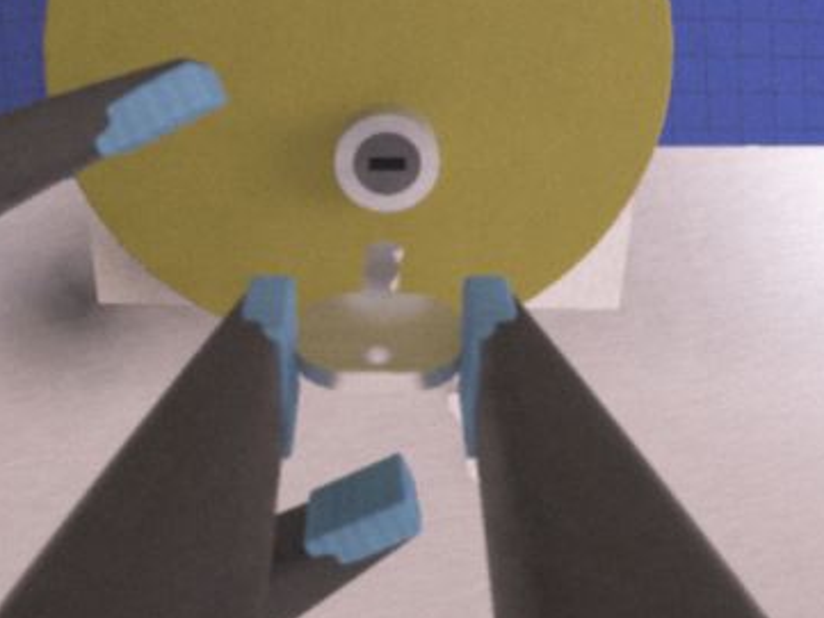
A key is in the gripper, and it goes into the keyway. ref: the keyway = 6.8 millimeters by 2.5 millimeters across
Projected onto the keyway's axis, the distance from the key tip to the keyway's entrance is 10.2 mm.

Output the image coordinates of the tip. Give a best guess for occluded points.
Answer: [385, 246]
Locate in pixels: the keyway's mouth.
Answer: [387, 164]
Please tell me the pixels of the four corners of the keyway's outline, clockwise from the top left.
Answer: [368, 157], [406, 157], [405, 170], [368, 170]
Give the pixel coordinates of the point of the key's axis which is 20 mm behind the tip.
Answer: [381, 299]
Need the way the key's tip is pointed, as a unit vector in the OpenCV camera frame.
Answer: [0.03, -0.51, 0.86]
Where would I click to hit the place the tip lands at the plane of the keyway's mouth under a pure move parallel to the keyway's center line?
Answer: [385, 223]
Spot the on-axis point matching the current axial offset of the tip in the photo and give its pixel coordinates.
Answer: [387, 184]
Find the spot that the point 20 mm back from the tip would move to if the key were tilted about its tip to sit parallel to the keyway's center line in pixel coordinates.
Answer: [386, 301]
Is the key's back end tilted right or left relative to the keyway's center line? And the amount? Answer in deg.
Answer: left, 2°
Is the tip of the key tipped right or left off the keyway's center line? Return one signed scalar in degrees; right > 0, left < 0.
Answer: 2
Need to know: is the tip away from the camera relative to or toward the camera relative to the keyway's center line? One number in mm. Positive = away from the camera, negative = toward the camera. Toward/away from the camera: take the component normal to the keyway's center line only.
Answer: 12
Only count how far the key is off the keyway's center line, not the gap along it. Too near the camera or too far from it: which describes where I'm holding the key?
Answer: Too far from it.
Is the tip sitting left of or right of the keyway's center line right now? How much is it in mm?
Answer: left, 1 mm
